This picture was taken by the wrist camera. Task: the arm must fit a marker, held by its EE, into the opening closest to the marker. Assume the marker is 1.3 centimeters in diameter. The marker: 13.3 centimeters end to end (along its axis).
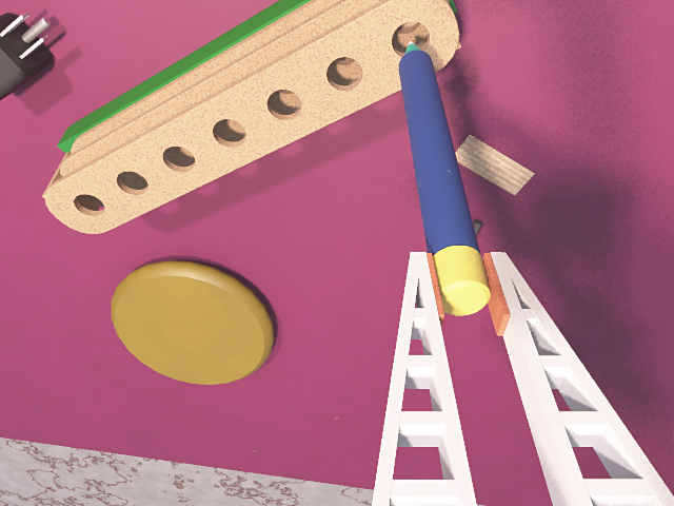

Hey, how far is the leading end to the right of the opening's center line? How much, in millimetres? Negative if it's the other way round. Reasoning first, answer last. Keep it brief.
Leading end at (410, 42), opening at (410, 40)
Gap along the axis ≈ 0.2 mm
Pushed straight in, it lands at (410, 42)
Its miss has a component of 0.6 px to the left
Scale that way ≈ 2.54 px/mm
Offset = 0.6 / 2.54 = 0.2 mm
=> -0.2
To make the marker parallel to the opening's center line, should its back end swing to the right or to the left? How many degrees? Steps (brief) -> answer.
Leading end at (410, 42)
50 mm back along its center line: (424, 110)
If it were straight, that would be at (425, 110)
The difference has a component of 1.2 px to the left
At about 3.0 px/mm, that's 1.2 / 3.0 = 0.4 mm
Its back end leans asin(0.4 / 50) = 0° that way
=> 0 degrees
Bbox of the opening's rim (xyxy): [391, 21, 429, 58]
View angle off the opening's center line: 26 degrees
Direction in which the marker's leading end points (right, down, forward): [0.00, -0.73, 0.68]
